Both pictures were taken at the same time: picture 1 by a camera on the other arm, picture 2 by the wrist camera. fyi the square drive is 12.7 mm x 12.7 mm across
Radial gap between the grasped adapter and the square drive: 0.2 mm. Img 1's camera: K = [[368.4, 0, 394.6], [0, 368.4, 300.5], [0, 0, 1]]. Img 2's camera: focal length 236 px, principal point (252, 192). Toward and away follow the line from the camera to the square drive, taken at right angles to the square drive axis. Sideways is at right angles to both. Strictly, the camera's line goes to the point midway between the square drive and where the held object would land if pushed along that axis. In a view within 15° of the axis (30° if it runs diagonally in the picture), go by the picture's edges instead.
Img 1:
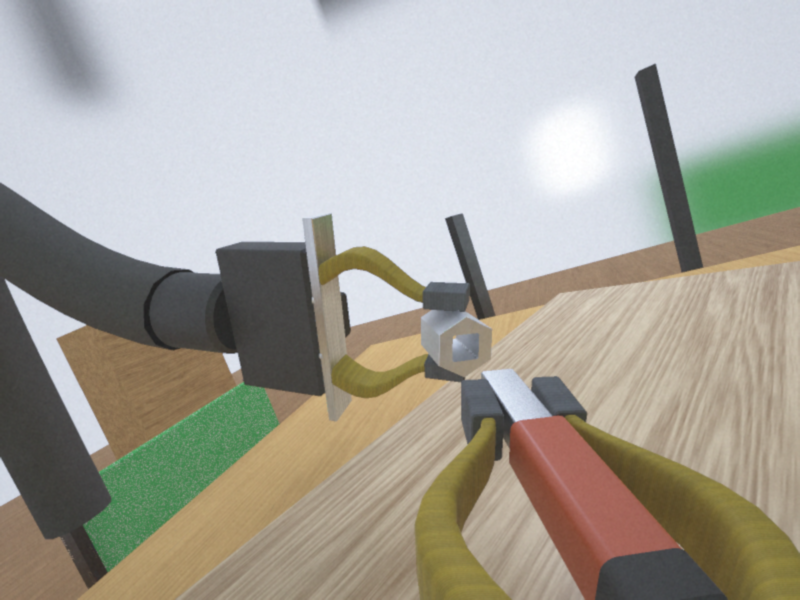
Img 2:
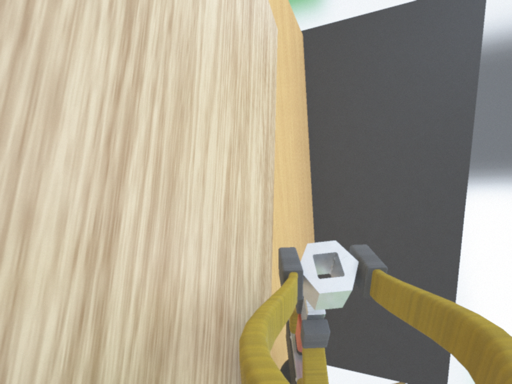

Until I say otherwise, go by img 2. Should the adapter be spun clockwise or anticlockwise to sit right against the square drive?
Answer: clockwise
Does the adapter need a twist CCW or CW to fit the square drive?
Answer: It needs a 2° twist CW.
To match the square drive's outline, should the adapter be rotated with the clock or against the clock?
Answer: with
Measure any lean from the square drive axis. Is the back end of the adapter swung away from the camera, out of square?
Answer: No
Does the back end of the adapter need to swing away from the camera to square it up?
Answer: Yes
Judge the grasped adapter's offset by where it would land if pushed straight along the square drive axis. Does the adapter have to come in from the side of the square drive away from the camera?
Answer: No
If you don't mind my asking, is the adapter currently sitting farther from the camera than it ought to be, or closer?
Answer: closer
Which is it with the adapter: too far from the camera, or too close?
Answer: Too close to the camera, 1.9 mm.
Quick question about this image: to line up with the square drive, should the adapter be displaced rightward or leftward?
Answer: It should be displaced leftward.
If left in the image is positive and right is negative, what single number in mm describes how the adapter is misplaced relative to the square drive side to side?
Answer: -1.7 mm
